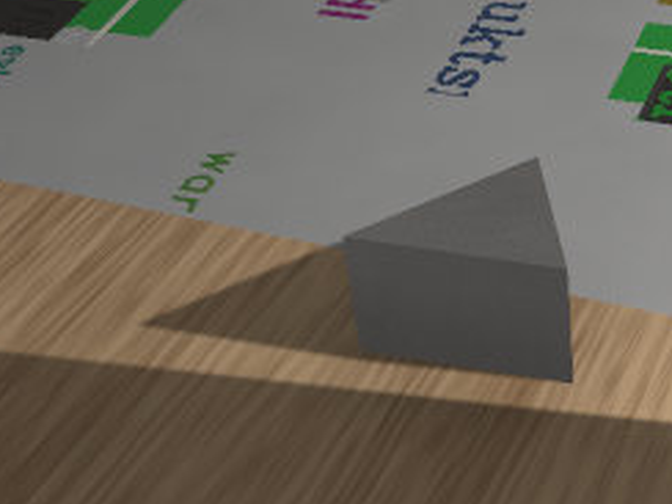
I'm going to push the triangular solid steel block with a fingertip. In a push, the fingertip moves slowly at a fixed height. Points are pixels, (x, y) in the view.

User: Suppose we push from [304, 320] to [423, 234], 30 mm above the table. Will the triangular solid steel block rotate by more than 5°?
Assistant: Yes
